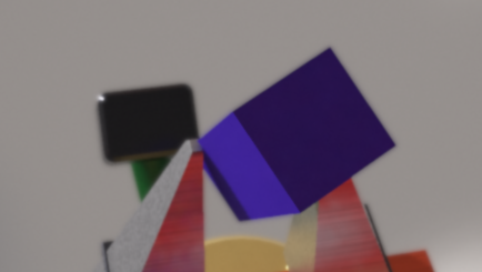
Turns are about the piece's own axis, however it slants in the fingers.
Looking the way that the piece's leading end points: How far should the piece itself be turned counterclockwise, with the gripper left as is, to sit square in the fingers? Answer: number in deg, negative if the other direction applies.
+26
